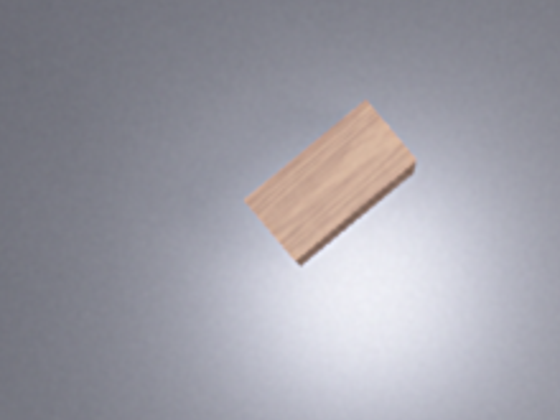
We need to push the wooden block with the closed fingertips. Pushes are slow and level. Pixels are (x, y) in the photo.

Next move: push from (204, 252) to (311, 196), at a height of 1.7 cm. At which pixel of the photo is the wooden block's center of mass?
(332, 186)

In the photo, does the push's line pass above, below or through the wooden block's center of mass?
Through it

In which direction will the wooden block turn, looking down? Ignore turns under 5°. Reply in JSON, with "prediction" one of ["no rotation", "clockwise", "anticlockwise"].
{"prediction": "no rotation"}
